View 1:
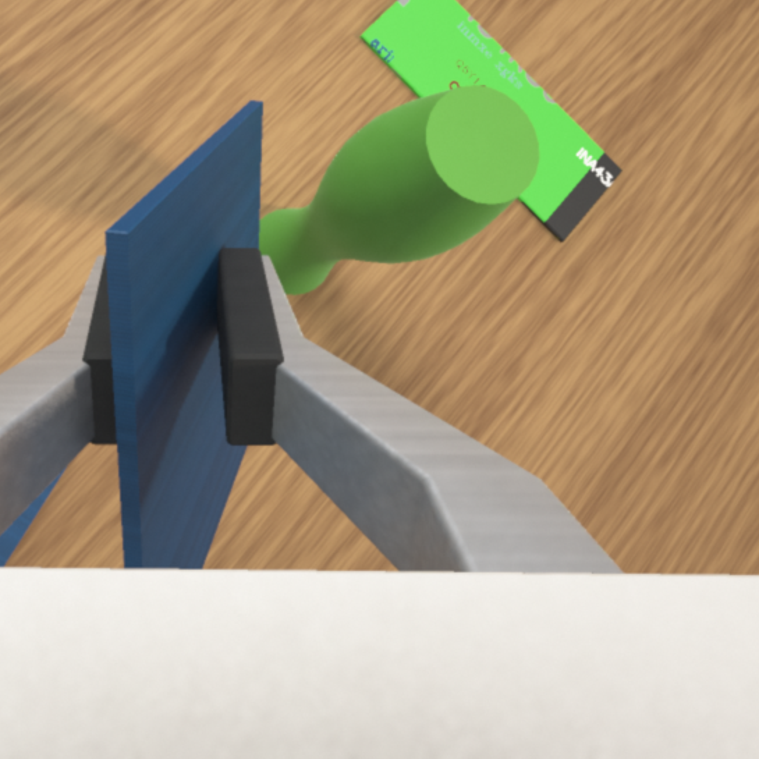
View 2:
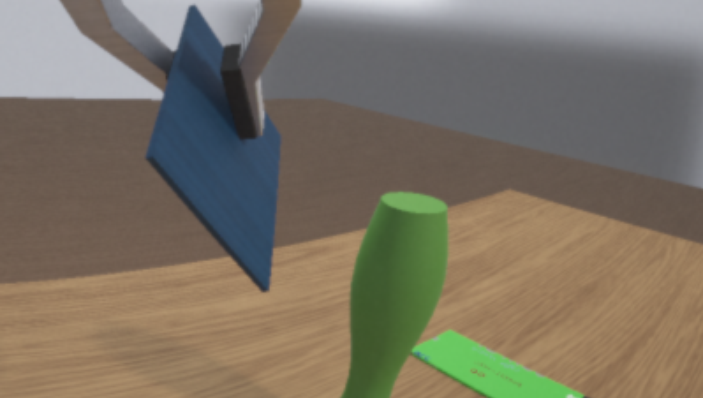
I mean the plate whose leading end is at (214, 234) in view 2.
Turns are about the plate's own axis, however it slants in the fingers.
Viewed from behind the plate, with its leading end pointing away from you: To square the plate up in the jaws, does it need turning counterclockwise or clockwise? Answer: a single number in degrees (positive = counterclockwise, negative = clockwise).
+17.1

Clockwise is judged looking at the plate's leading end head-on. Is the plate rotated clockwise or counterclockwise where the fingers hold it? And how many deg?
counterclockwise, 17.1 degrees

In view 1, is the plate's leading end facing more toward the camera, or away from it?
away

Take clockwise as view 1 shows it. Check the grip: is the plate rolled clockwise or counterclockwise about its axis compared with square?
clockwise

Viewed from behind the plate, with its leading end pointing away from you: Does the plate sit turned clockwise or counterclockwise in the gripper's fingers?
clockwise
